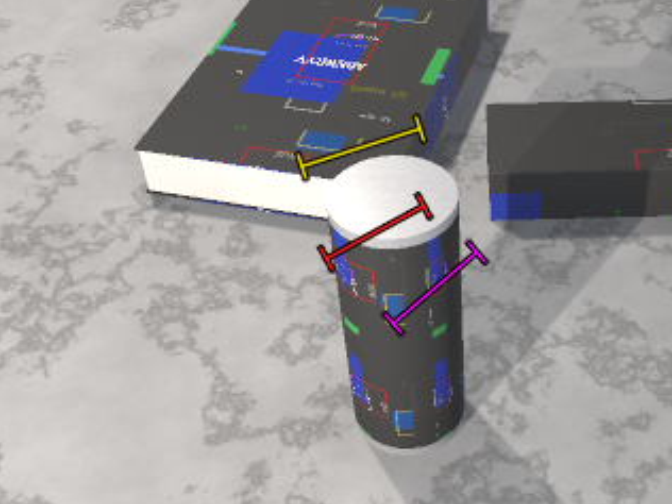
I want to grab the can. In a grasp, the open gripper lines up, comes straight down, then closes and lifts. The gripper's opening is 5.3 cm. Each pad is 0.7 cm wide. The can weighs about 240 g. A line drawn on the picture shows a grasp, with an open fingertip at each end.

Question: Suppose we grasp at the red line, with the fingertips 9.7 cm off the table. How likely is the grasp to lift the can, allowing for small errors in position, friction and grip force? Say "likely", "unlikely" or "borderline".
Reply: unlikely
